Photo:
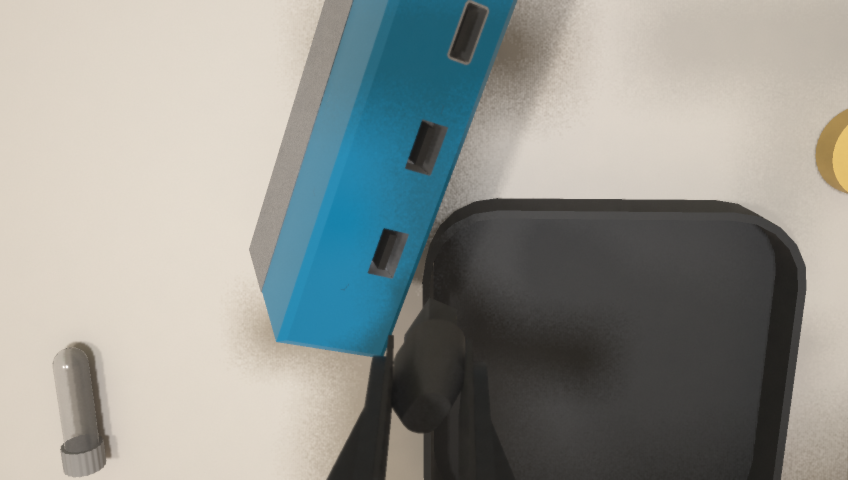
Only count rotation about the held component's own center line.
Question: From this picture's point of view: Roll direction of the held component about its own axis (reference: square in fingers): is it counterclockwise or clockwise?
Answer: clockwise
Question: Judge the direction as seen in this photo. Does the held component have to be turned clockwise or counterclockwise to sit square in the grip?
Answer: counterclockwise
